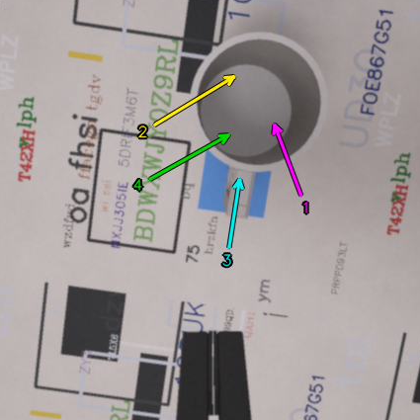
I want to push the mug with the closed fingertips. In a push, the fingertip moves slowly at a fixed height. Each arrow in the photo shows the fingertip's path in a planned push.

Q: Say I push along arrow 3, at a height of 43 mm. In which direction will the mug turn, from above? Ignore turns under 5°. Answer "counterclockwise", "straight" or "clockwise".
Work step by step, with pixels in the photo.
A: The push goes from [229, 247] to [239, 179].
In the photo, it goes mostly up.
The center of mass is at [248, 118].
The push's line passes through the center of mass.
Pushing up, through the center of mass, slides it with almost no turn.
Answer: straight
